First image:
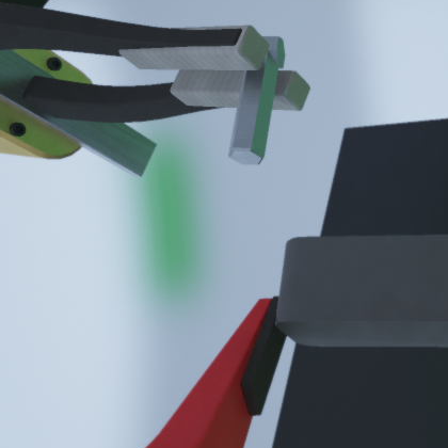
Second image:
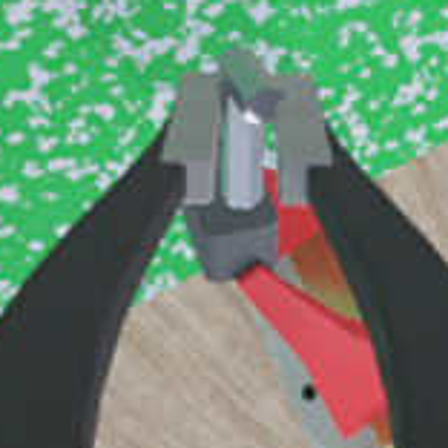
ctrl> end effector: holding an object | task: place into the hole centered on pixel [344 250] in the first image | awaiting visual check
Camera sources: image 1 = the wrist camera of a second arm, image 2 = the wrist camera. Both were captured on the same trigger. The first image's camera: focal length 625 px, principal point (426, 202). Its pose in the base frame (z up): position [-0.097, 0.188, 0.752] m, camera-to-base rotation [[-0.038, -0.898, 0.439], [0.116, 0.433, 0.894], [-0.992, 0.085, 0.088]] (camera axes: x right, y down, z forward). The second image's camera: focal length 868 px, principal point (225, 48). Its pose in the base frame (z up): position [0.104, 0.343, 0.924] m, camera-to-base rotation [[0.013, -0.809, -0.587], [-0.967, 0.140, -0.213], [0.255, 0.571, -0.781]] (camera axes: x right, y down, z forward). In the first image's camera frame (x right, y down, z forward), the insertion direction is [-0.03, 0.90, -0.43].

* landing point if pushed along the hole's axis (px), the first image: (227, 265)
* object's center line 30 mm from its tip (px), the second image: (242, 75)
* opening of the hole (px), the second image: (240, 200)
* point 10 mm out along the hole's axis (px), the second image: (240, 168)
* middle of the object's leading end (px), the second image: (241, 197)
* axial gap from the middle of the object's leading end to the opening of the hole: 26 mm

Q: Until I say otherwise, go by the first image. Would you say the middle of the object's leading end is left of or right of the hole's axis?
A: left
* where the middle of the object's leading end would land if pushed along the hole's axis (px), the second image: (241, 287)
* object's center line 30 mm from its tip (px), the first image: (264, 53)
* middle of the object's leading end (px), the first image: (245, 158)

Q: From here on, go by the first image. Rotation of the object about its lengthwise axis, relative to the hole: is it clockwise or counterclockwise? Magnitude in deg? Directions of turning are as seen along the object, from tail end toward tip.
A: counterclockwise, 5°

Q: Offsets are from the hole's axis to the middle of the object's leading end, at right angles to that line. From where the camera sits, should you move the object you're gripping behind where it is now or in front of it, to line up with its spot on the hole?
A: In front

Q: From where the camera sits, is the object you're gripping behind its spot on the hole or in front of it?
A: Behind
